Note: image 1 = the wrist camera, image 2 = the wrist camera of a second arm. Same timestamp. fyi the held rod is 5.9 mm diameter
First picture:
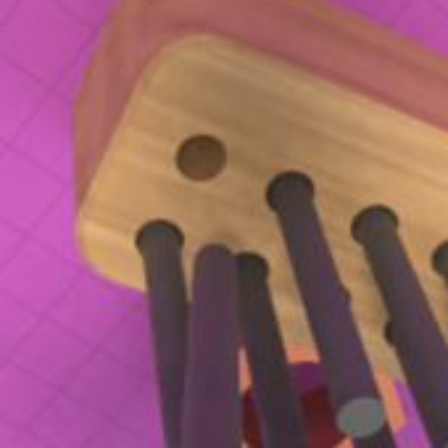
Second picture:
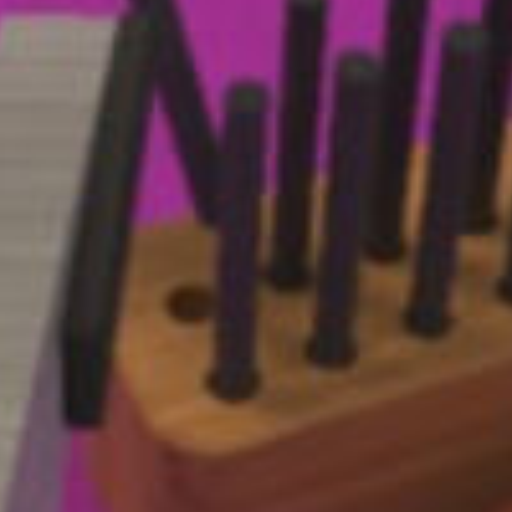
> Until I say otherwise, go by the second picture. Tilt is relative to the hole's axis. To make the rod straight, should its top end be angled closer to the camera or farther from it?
It should be angled closer to the camera.
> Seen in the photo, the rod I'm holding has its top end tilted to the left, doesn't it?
Yes
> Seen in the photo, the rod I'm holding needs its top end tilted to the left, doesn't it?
No
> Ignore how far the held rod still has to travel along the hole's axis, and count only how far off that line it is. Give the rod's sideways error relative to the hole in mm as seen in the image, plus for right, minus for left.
+3.1 mm
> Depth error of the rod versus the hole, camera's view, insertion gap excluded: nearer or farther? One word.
nearer
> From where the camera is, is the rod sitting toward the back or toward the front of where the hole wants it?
front
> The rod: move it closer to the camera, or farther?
Farther
